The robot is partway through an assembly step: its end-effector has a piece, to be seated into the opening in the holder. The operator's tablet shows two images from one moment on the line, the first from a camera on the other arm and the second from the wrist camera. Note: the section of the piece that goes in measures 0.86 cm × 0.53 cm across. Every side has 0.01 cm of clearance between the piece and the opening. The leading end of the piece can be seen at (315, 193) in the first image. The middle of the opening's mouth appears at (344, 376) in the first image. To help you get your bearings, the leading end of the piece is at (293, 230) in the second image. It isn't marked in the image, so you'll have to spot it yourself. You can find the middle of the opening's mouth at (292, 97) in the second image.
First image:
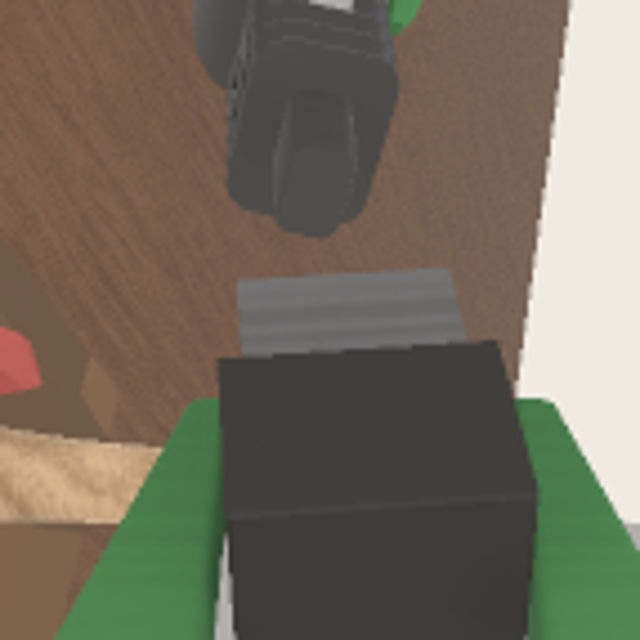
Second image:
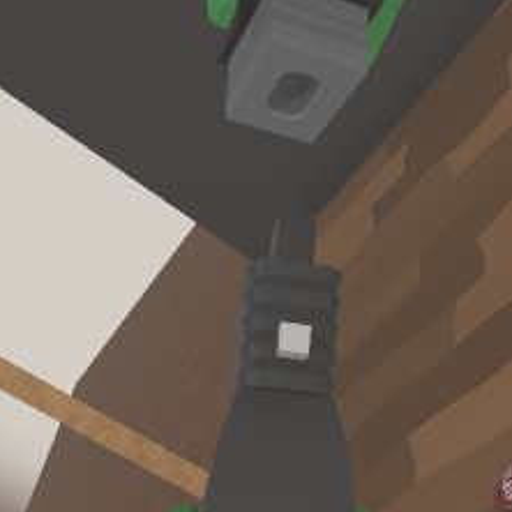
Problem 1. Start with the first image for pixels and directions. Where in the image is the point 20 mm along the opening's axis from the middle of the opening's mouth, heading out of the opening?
(321, 219)
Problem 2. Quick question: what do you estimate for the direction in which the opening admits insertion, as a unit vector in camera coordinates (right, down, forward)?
[0.11, 0.61, -0.79]
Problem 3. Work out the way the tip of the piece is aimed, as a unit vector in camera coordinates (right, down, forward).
[0.07, 0.61, -0.79]
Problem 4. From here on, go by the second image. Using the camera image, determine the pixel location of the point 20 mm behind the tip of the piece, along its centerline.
(282, 370)
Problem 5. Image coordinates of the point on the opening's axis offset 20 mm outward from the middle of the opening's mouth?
(287, 227)
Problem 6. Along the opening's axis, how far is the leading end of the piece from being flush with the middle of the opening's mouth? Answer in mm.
21.2 mm
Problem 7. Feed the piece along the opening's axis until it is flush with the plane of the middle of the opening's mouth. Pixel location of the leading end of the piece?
(299, 90)
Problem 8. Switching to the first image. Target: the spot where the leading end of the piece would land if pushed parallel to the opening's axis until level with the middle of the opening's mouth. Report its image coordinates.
(340, 357)
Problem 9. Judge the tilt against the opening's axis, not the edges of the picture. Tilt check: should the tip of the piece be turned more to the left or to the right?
right
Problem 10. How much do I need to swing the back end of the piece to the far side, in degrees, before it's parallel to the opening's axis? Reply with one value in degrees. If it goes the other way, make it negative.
0
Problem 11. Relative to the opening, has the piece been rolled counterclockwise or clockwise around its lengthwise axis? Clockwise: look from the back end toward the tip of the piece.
Counterclockwise
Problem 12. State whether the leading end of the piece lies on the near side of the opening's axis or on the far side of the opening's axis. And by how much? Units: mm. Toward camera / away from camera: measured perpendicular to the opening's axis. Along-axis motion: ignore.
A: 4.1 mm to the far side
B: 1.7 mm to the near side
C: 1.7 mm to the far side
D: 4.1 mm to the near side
B
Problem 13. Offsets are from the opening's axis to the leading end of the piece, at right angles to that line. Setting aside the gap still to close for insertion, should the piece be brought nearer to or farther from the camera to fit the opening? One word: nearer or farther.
farther
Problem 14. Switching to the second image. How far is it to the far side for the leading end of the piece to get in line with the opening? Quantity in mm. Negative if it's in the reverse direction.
1.4
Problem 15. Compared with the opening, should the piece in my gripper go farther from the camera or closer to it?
It should go farther from the camera.
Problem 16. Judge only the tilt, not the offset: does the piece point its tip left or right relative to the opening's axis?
Right
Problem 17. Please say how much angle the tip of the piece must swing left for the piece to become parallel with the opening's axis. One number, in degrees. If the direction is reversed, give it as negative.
2
